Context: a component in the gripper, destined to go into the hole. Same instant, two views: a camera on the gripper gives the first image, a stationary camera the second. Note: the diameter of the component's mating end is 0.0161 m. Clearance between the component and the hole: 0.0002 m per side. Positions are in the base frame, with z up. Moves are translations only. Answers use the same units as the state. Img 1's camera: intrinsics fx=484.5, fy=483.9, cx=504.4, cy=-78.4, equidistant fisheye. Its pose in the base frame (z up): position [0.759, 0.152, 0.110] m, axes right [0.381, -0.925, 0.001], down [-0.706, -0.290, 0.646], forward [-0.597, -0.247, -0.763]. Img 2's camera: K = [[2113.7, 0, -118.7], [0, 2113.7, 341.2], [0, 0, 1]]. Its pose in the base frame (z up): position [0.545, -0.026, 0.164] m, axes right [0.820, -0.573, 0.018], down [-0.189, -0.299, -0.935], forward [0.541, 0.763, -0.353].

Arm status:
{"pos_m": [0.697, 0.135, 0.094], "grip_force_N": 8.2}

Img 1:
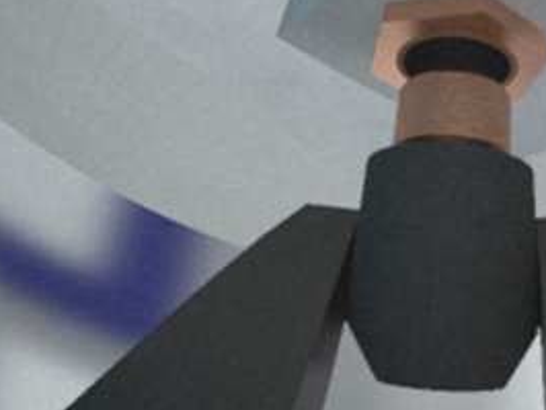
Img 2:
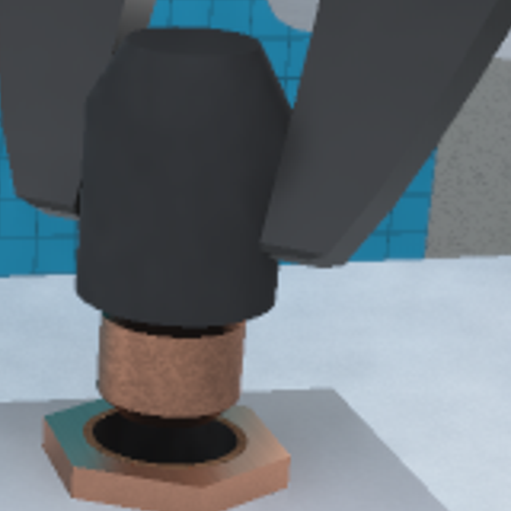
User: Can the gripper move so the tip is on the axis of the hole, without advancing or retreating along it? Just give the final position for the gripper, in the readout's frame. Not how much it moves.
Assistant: [0.697, 0.135, 0.094]
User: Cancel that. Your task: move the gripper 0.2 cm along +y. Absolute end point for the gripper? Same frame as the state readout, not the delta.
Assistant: [0.697, 0.137, 0.094]
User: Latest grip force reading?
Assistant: 8.2 N
